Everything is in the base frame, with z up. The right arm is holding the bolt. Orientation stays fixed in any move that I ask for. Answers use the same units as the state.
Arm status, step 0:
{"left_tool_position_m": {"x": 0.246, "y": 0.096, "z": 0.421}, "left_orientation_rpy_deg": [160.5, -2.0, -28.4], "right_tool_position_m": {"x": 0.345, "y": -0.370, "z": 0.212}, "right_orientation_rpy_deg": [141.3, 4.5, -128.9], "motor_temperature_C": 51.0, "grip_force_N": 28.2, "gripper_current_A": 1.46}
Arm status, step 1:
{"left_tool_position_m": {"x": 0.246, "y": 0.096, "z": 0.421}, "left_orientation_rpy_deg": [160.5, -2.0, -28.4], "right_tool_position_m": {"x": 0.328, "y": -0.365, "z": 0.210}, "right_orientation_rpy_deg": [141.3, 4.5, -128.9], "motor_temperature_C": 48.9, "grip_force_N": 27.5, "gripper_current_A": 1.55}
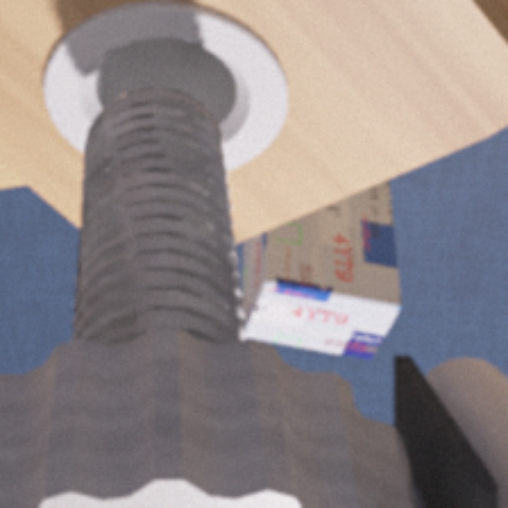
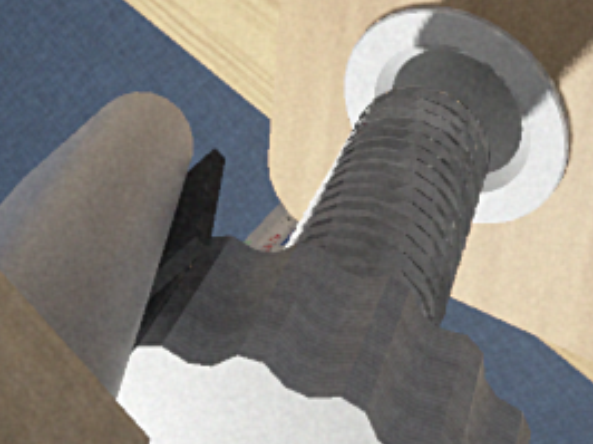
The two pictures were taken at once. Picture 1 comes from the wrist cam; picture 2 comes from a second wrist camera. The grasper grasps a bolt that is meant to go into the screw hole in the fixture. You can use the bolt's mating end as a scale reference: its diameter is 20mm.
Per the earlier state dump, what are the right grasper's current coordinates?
{"x": 0.328, "y": -0.365, "z": 0.210}
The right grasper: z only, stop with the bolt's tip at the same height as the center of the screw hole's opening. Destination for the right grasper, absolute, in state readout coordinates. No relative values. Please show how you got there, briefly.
Now at {"x": 0.328, "y": -0.365, "z": 0.210}
Move by {"x": 0.000, "y": 0.000, "z": -0.010}
x: 0.328 + 0.000 = 0.328
y: -0.365 + 0.000 = -0.365
z: 0.210 - 0.010 = 0.200
Final answer: {"x": 0.328, "y": -0.365, "z": 0.200}
